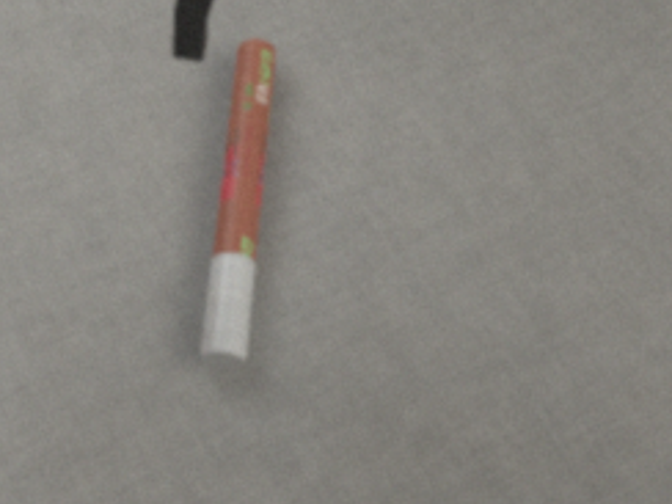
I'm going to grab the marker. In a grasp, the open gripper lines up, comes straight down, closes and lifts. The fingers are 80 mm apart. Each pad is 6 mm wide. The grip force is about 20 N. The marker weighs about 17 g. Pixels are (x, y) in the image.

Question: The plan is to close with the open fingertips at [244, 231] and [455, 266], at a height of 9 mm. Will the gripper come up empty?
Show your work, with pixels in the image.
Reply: Way in: a finger hits the marker at [236, 229].
Answer: Yes
